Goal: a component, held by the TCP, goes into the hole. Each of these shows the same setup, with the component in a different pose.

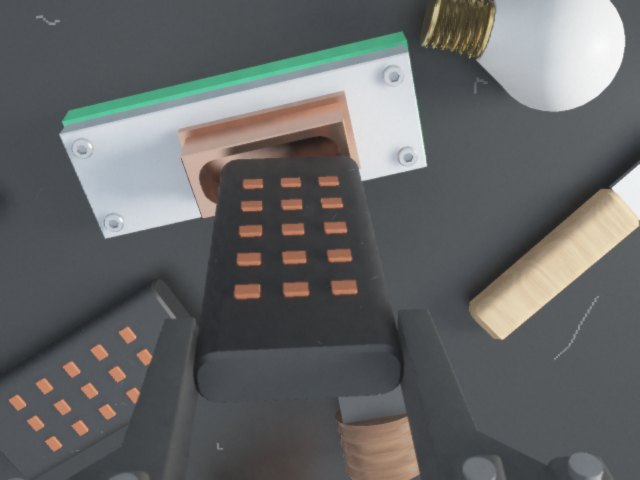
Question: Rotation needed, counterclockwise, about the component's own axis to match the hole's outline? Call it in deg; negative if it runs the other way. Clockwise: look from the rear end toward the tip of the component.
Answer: 12
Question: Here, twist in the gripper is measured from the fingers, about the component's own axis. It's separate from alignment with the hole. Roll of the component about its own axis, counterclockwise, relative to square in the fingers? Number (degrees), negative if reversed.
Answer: 0
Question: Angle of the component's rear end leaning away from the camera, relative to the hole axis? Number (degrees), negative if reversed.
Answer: 1
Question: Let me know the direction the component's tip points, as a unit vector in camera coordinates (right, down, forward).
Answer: [-0.06, -0.52, 0.85]

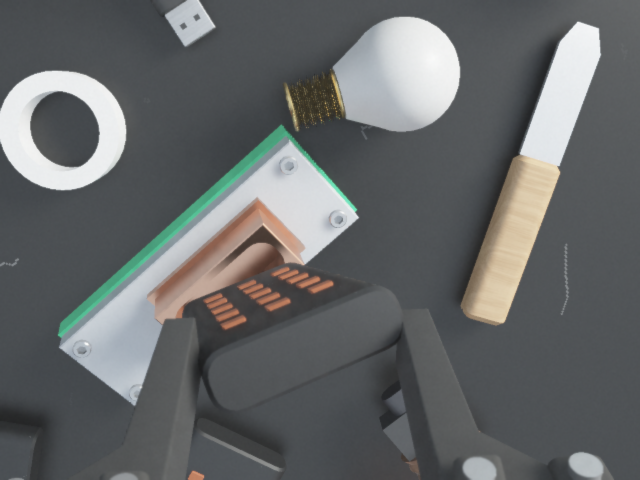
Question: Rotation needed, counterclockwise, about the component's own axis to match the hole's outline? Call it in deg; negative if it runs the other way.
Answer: 24
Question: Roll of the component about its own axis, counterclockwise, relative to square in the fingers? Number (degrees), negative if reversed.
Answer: 19
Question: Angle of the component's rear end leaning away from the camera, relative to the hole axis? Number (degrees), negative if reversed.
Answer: -20
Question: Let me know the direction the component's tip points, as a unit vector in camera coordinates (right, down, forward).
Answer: [-0.23, -0.02, 0.97]

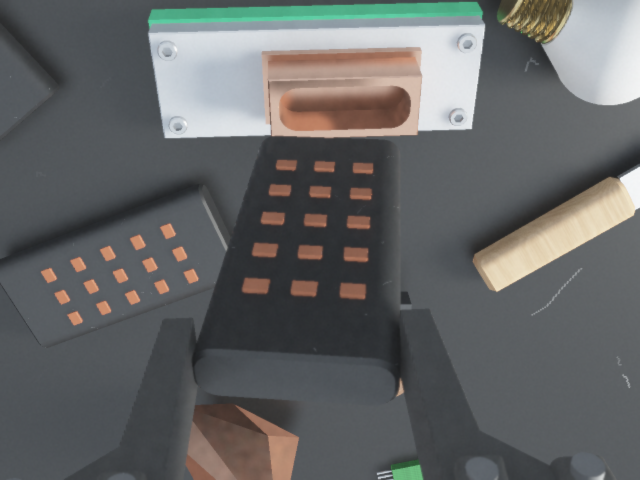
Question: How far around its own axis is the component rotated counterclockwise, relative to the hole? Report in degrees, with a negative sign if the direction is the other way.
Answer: 0
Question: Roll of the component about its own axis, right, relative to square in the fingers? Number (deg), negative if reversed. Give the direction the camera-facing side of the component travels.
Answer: 0
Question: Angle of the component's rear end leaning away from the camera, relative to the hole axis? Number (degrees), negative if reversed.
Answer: -1
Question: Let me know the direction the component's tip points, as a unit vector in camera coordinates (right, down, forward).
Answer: [0.09, -0.59, 0.80]
